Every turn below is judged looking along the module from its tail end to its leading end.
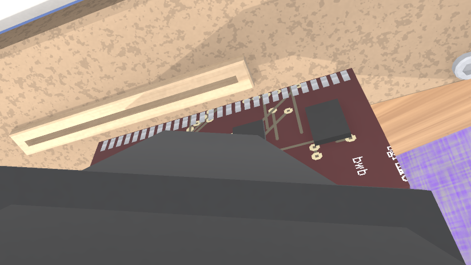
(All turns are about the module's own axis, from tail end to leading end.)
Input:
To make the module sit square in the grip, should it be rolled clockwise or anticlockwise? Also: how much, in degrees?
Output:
23° clockwise
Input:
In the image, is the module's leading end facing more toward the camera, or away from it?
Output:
away
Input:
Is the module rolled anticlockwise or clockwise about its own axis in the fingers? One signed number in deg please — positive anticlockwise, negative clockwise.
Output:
23
